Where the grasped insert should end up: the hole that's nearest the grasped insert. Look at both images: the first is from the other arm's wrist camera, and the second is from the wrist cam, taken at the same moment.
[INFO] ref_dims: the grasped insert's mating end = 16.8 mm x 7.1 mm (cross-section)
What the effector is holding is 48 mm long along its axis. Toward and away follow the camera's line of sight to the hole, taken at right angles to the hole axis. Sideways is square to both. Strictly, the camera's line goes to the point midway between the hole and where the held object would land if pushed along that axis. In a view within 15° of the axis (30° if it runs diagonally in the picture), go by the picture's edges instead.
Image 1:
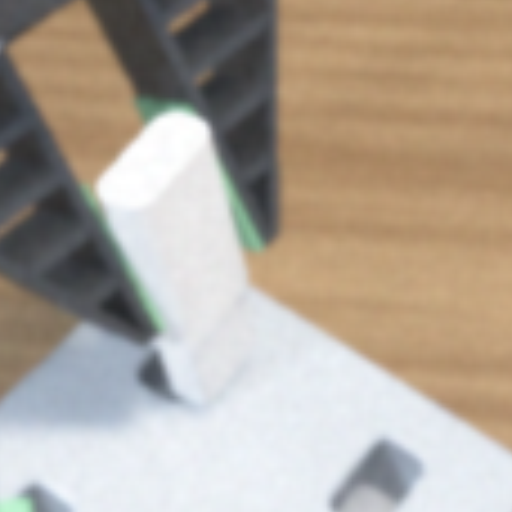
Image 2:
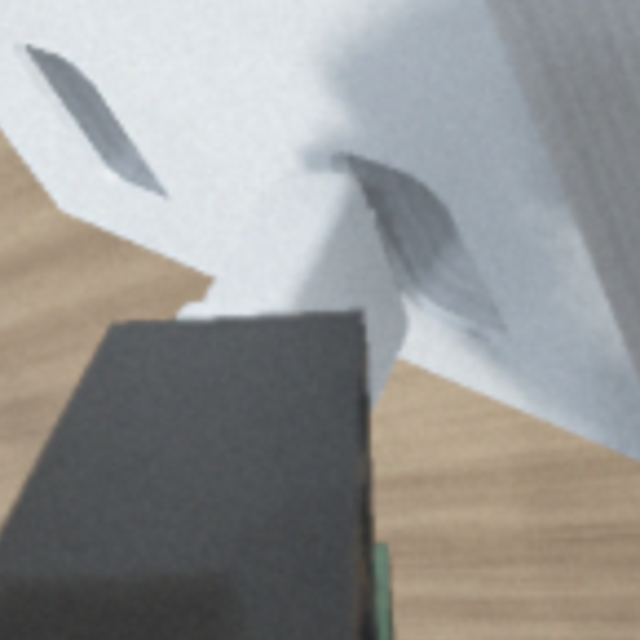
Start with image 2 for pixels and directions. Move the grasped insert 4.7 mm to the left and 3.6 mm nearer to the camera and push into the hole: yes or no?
No. That move goes the wrong way. Tilt the grasped insert's rear end 9 degrees to the left and 20 degrees further from the camera, pivoting on its leading end. Move the grasped insert 4.7 mm to the right and 3.6 mm nearer to the camera. Then push it straight in.
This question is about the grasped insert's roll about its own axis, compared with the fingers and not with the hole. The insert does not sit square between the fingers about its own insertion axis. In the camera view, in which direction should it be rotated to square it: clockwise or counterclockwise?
Clockwise
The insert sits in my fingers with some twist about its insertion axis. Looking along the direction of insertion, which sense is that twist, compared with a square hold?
Counterclockwise
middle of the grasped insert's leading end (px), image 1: (217, 366)
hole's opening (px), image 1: (187, 355)
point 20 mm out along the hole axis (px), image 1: (207, 280)
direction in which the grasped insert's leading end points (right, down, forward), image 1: [0.22, 0.70, 0.68]
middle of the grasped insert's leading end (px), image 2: (345, 252)
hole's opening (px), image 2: (423, 253)
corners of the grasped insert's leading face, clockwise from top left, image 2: (274, 170), (356, 172), (412, 329), (335, 323)
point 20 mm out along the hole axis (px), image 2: (263, 466)
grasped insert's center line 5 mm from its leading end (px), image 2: (321, 299)
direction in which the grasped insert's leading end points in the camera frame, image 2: [0.28, -0.73, 0.62]
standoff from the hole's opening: 2.4 mm
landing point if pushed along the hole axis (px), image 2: (363, 228)
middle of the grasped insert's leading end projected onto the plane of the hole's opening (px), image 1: (214, 375)
